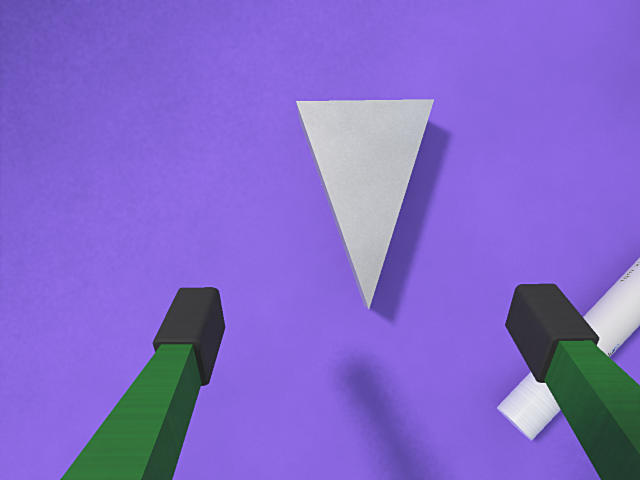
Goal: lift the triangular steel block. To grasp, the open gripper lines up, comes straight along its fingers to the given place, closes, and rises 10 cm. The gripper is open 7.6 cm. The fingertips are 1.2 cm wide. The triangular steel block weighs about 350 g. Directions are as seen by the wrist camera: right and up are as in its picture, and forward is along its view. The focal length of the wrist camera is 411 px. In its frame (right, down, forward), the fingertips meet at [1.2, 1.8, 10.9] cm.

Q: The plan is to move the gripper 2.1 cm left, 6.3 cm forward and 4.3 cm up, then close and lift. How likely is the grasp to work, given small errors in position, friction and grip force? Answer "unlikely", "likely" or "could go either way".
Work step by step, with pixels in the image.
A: Open fingertips: [207, 180] and [388, 177]
Their height above the table: 1.0 cm
Way in: a finger hits the triangular steel block at [334, 210].
Answer: unlikely

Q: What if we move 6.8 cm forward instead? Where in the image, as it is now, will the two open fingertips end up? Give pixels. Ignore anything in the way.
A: [260, 282] and [436, 280]

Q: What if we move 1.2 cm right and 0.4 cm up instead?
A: [268, 293] and [555, 291]

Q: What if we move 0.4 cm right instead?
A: [239, 308] and [526, 305]
